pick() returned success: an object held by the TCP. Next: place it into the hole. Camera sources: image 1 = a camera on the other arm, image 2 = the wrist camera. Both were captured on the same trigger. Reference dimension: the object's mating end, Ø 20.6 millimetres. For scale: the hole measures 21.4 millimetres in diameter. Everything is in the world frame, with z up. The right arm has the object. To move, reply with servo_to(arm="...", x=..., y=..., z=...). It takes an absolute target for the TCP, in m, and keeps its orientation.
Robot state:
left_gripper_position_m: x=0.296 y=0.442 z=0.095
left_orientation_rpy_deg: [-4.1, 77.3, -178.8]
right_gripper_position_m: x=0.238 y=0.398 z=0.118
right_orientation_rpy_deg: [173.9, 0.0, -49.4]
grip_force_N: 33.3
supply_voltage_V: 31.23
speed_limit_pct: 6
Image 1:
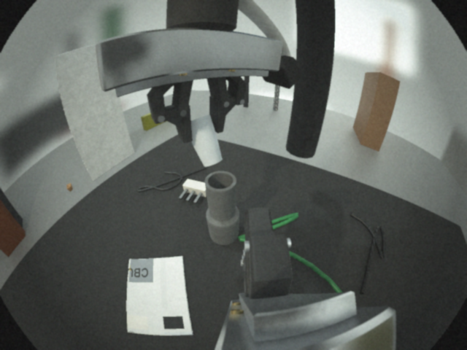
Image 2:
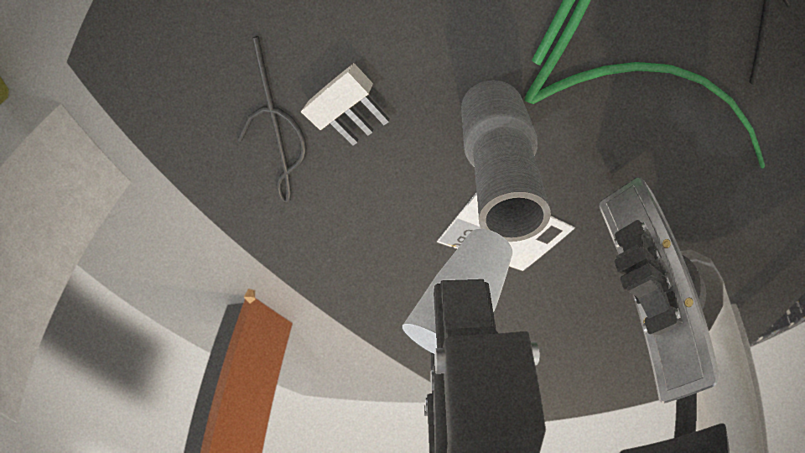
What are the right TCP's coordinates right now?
x=0.238 y=0.398 z=0.118
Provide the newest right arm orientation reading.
[173.9, 0.0, -49.4]
